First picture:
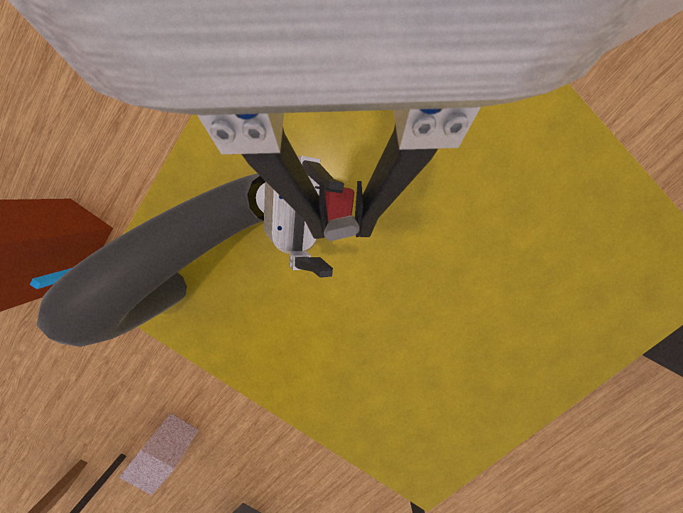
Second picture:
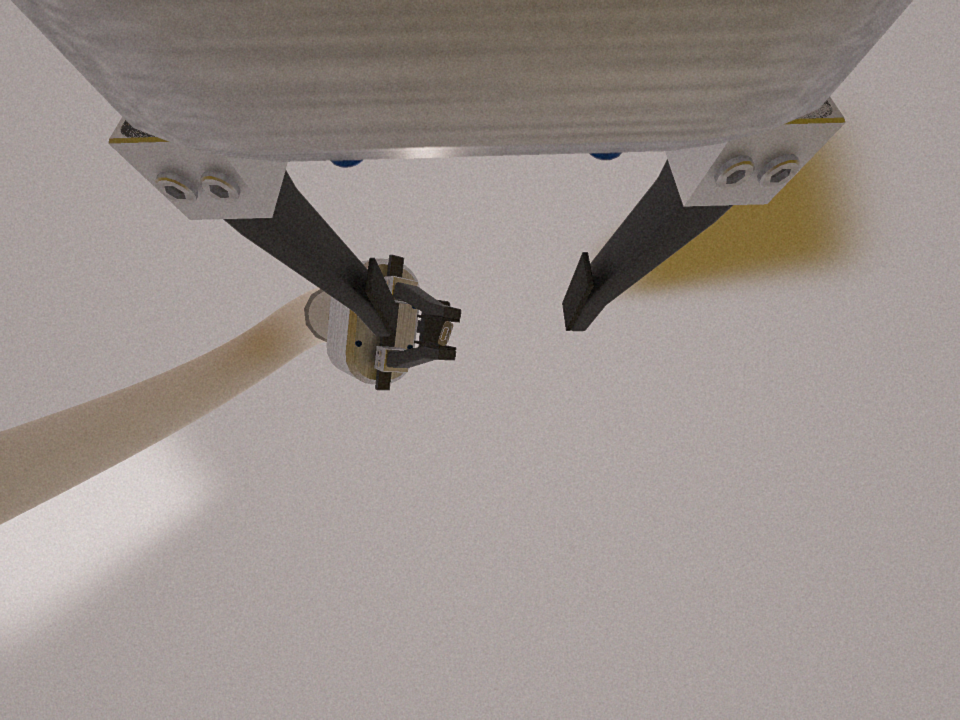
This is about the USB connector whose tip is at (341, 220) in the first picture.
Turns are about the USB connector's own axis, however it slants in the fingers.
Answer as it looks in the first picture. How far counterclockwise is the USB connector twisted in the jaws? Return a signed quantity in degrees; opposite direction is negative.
11
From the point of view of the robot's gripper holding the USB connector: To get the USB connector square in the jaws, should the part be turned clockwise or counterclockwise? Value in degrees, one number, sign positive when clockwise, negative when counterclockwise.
11
